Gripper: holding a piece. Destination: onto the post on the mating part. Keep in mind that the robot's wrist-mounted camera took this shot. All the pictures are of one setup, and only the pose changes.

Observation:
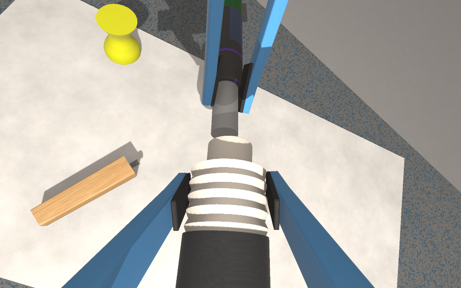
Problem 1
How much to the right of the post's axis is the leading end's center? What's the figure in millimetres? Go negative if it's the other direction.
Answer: 3.4
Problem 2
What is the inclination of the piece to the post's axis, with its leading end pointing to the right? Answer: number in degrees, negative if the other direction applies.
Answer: 2
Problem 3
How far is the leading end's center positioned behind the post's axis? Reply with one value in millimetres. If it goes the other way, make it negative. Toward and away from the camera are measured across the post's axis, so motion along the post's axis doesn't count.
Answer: -10.2
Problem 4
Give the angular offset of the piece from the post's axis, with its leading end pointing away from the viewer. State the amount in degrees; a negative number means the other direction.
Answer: 0
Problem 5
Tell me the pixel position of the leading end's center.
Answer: (230, 145)

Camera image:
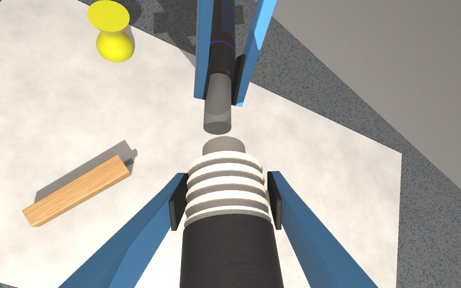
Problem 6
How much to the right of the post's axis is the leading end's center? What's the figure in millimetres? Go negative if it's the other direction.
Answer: 4.0
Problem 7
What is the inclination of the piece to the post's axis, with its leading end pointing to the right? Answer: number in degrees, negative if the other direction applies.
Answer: -3
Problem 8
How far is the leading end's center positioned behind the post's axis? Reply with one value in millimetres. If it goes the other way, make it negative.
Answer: -0.3
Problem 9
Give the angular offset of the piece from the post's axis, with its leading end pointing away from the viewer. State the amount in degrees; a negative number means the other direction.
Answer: 13
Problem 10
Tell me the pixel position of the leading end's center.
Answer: (223, 149)

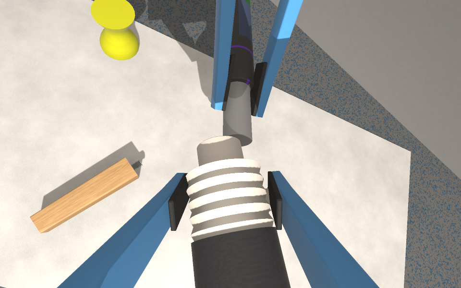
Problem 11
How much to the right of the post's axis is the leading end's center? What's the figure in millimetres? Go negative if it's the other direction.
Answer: -10.4
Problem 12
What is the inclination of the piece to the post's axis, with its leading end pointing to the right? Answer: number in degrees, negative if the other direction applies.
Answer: -10
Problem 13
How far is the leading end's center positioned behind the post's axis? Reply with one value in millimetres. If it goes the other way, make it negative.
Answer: -2.4
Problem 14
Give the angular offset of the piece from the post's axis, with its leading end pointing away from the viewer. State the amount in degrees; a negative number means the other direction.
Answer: 1
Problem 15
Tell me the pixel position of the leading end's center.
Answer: (218, 146)

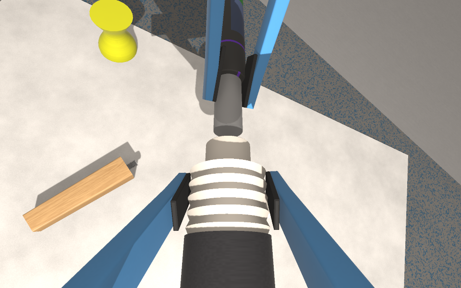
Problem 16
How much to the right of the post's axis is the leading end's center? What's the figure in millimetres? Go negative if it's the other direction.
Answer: 0.0
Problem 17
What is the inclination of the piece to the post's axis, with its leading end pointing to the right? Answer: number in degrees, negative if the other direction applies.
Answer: 0
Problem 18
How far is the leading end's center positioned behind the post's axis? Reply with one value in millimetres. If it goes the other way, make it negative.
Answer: 0.0
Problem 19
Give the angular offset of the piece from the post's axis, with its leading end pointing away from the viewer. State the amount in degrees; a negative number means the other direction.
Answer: 0
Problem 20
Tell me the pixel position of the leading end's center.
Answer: (228, 145)

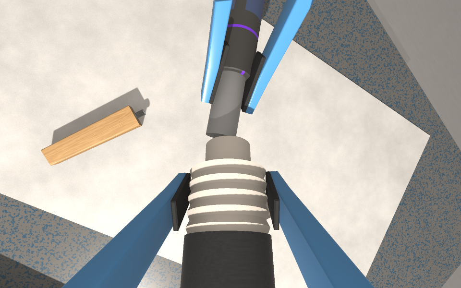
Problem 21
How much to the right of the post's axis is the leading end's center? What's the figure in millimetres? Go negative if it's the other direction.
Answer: 4.8
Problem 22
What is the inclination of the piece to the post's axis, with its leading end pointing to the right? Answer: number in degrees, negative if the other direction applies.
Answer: -8
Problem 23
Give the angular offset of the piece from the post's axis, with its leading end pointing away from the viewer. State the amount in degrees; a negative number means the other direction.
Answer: 19
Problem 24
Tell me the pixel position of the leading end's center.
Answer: (228, 145)

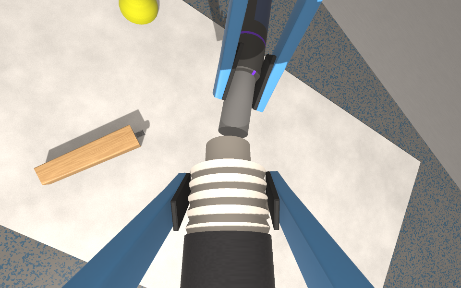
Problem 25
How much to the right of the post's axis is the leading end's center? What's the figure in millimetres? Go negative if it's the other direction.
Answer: -1.4
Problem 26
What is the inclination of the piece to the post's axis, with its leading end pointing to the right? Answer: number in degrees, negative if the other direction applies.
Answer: -9
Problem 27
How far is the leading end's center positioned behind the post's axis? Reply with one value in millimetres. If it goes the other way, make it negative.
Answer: 1.1
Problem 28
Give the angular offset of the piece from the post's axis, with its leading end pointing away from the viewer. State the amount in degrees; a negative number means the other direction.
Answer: 8
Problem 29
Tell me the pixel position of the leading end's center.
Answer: (228, 145)

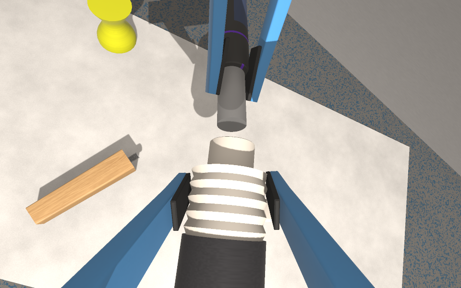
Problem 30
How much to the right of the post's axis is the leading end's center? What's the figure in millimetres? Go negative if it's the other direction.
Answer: 0.2
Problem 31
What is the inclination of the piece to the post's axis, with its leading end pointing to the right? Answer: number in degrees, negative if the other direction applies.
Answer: 5
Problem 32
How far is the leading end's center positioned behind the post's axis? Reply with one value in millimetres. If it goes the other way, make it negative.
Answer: -0.3
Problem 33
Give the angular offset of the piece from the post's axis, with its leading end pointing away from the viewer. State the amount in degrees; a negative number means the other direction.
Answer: -6
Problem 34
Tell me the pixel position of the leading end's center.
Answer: (232, 144)

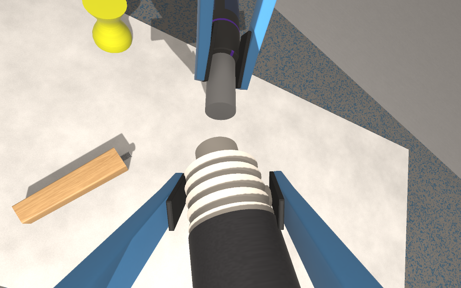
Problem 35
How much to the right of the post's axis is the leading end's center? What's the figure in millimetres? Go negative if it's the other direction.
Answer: -1.7
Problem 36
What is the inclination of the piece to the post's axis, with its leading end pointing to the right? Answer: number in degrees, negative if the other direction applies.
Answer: -11
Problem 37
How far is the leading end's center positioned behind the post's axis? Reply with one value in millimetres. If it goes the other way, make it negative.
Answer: 15.9
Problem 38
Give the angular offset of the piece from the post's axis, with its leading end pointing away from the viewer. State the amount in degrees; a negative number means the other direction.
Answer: 15
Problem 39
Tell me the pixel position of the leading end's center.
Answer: (216, 151)
